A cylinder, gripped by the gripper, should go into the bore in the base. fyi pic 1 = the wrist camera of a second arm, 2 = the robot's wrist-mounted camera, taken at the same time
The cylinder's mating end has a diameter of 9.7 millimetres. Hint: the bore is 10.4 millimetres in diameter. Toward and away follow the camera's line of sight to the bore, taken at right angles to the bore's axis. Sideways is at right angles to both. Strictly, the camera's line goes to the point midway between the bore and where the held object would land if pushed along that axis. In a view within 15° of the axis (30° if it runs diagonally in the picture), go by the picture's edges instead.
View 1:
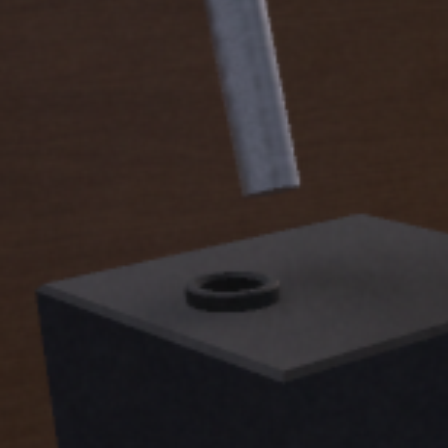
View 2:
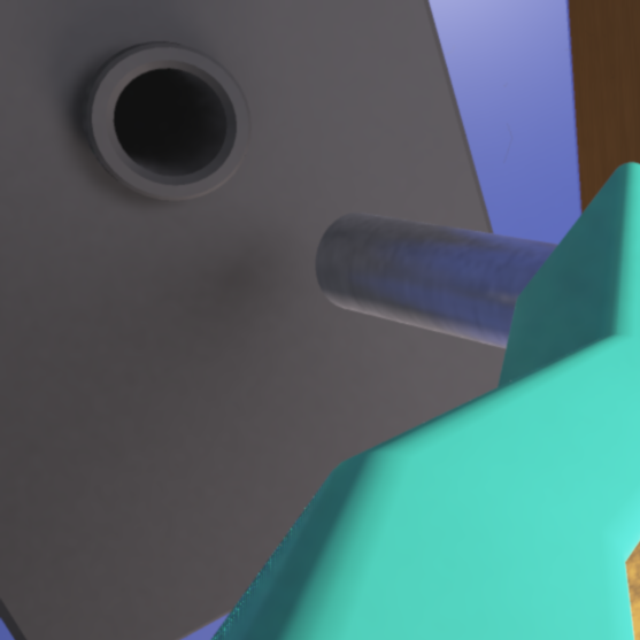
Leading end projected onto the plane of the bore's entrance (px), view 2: (322, 241)
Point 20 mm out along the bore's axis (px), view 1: (223, 148)
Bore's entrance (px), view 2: (173, 123)
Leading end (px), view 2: (355, 260)
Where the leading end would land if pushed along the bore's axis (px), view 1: (274, 252)
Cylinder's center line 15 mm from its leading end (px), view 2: (462, 282)
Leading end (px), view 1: (271, 192)
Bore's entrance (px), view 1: (232, 281)

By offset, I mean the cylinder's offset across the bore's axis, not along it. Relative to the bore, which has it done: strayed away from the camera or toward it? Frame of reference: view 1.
away

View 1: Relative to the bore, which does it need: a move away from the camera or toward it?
toward

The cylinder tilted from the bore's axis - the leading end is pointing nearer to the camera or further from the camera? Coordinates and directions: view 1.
Nearer

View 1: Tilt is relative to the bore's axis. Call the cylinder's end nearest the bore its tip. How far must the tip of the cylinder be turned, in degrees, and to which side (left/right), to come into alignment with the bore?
8 degrees, left
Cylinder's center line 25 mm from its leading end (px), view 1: (240, 32)

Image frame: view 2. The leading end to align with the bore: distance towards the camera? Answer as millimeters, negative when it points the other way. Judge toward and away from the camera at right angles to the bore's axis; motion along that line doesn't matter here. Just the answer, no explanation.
18.8
